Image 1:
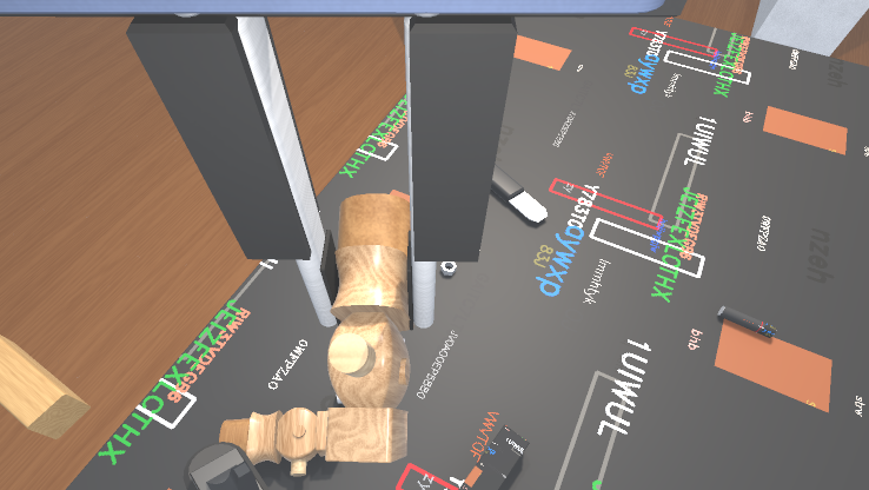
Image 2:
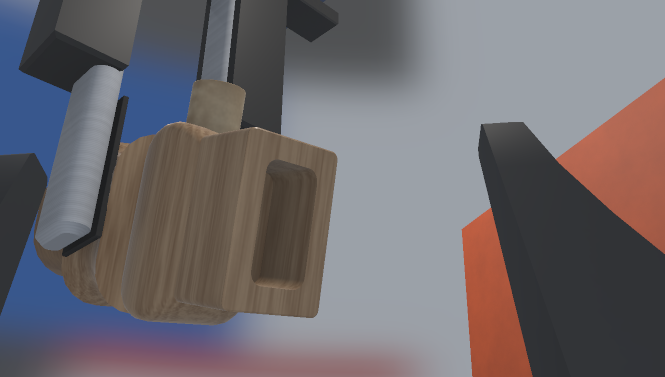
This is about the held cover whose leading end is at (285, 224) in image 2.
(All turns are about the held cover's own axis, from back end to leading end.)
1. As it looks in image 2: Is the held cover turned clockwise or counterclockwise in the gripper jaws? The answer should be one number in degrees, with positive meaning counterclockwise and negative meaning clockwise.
7

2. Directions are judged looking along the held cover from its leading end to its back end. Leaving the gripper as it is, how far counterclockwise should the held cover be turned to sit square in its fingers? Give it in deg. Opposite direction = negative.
-7

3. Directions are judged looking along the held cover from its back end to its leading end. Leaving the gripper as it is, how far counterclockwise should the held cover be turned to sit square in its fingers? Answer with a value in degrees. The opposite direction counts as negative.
7

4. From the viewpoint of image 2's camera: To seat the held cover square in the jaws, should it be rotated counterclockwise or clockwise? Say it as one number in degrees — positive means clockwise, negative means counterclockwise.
7
